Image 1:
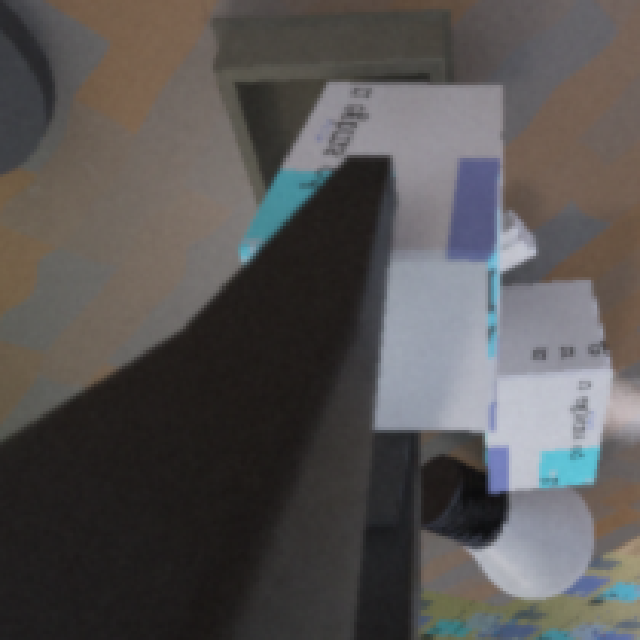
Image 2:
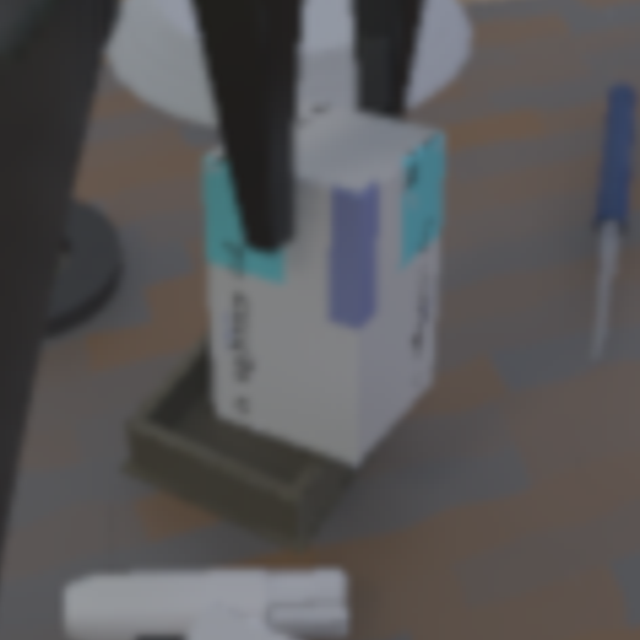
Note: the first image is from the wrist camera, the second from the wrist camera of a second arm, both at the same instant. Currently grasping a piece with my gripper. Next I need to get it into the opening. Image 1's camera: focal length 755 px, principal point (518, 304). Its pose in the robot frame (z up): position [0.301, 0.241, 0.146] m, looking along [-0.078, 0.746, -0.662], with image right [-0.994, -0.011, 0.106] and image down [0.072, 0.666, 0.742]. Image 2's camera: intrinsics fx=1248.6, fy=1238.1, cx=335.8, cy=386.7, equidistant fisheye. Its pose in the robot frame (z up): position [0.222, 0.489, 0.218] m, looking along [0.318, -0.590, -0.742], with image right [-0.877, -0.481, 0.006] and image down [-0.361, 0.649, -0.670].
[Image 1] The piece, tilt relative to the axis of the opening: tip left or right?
right

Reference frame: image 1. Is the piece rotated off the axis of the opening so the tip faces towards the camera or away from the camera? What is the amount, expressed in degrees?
away, 10°

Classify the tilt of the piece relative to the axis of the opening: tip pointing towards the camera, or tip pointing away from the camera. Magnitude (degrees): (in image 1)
away, 10°

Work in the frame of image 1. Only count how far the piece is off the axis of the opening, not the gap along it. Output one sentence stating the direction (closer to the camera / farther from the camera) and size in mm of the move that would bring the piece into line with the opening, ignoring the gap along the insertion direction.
Move it 3 mm farther from the camera.

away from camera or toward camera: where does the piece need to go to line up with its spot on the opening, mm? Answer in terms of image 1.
away from camera, 3 mm

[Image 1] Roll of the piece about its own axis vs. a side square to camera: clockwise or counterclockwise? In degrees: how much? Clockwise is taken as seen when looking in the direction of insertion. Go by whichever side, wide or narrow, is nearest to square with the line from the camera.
counterclockwise, 15°
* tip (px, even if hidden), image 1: (421, 161)
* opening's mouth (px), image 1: (347, 156)
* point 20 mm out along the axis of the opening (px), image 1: (343, 220)
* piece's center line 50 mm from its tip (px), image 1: (387, 309)
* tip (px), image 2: (325, 401)
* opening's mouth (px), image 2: (260, 395)
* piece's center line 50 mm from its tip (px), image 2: (326, 188)
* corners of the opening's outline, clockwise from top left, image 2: (233, 314), (375, 371), (291, 486), (143, 419)
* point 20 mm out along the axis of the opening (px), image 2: (257, 330)
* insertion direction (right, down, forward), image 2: [-0.01, 0.67, 0.74]
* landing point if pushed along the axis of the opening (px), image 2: (325, 416)
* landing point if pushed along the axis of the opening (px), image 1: (420, 147)
